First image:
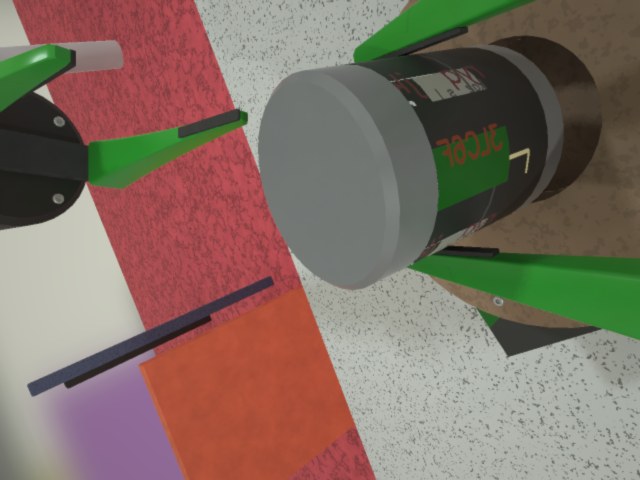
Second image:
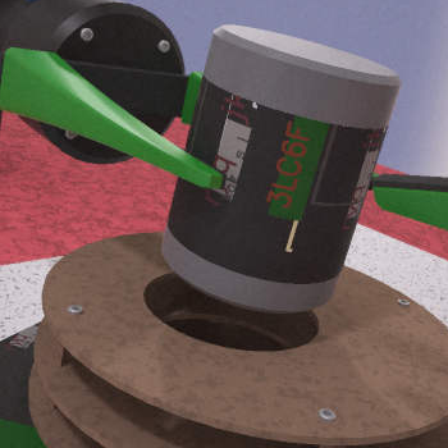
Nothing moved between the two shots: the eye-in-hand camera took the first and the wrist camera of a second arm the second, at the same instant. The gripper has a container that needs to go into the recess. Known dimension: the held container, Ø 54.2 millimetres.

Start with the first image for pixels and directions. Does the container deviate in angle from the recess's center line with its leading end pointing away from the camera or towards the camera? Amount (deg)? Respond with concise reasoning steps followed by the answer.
Leading end at x=481, y=134
50 mm back along its center line: x=369, y=171
If it were straight, that would be at x=379, y=168
The difference has a component of 11.1 px away from the camera
At about 2.77 px/mm, that's 11.1 / 2.77 = 4.0 mm
Its tail end leans asin(4.0 / 50) = 5° that way, so its leading end points towards the camera
=> 5° towards
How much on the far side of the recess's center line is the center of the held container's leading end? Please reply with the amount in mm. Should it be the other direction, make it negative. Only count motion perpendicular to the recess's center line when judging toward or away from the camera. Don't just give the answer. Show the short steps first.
The first image: leading end at x=481, y=134, recess at x=509, y=125
The second image: leading end at x=247, y=270, recess at x=232, y=306
Let g be the gap along the axis, d the offset away from the first image's camera, and s the offset downward in the first image
s ≈ 0.0 mm
In the first image it looks 8.8 mm out along the axis: 0.46 g + 0.89 d = 8.8
In the second image it looks 11.5 mm out along the axis: 0.92 g - 0.27 d + 0.3 s = 11.5
Solving: g = 13.4 mm, d = 3.0 mm
=> 3.0
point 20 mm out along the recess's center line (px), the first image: x=478, y=135
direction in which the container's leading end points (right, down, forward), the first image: [0.79, -0.32, 0.52]
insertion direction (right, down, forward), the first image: [0.74, -0.31, 0.59]
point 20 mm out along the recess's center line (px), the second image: x=245, y=246
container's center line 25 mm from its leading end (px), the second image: x=268, y=194
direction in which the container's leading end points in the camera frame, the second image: [-0.25, 0.93, 0.27]
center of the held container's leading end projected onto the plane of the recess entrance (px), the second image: x=238, y=310
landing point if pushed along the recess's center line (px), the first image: x=502, y=128
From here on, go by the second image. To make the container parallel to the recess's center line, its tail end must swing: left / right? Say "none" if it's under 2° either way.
left
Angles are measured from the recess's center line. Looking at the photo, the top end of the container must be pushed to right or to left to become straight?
left
